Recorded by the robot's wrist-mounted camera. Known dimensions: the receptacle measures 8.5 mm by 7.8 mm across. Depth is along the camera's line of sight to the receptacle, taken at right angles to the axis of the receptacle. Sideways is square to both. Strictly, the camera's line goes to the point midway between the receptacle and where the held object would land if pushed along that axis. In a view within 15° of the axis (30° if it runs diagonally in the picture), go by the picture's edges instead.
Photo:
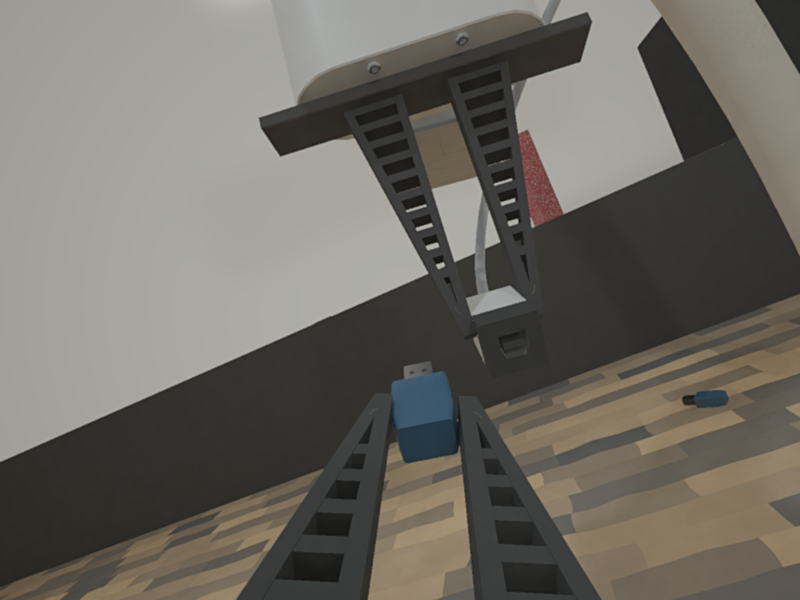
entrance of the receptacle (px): [514, 344]
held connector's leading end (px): [419, 374]
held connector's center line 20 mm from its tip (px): [423, 407]
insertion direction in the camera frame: [0.00, -0.23, 0.97]
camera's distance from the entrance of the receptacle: 15.3 cm
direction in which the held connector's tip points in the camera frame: [-0.01, -0.27, 0.96]
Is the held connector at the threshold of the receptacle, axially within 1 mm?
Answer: no
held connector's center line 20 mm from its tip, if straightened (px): [422, 404]
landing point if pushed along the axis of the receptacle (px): [418, 364]
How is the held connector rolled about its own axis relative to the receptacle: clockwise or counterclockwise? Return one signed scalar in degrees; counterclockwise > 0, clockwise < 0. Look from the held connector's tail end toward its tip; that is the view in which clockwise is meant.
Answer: -4.1
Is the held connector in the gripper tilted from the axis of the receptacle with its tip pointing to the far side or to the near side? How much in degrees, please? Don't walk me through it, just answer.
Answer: 2.3° to the near side
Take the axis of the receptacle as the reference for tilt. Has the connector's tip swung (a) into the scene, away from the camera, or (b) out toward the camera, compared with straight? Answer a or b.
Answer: b
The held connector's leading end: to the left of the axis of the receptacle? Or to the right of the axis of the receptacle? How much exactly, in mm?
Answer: 30 mm left
